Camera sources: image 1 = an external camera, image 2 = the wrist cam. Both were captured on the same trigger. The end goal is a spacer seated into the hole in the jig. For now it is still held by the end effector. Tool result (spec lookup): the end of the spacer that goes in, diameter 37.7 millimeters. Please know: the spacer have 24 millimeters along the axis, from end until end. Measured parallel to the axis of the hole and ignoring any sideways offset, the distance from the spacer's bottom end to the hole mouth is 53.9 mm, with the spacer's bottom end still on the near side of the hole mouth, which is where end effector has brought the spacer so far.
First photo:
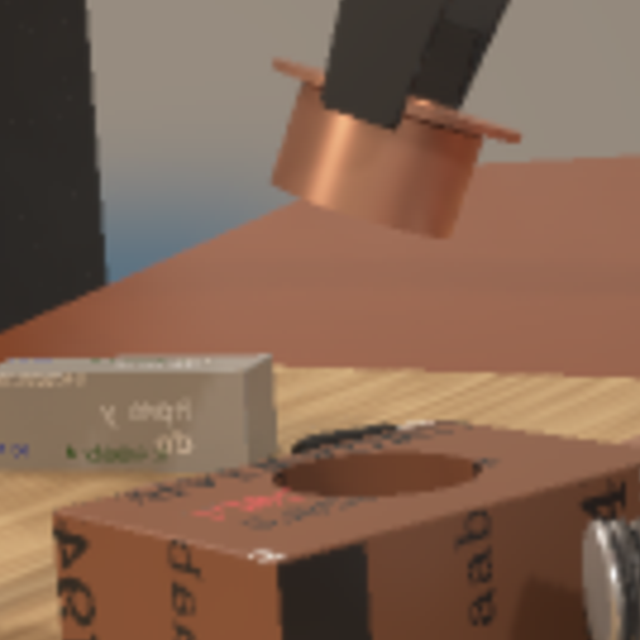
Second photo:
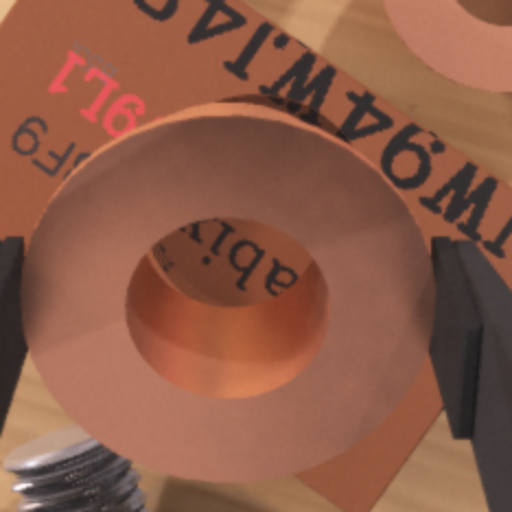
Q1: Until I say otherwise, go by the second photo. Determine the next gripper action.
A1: Swing the spacer's back end 4° left and 21° up in the image, pivoting on its leading end. Then slide it straight in.
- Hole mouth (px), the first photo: (376, 473)
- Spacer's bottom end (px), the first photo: (360, 209)
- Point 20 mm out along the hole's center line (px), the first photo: (370, 376)
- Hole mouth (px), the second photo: (256, 208)
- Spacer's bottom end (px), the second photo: (230, 228)
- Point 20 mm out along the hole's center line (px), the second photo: (248, 215)
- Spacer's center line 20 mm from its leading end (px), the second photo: (228, 296)
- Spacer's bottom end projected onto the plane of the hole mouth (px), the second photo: (256, 207)
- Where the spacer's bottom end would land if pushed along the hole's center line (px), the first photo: (375, 473)
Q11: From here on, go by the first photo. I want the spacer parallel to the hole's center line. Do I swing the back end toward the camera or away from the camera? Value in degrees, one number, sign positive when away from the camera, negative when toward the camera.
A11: 0
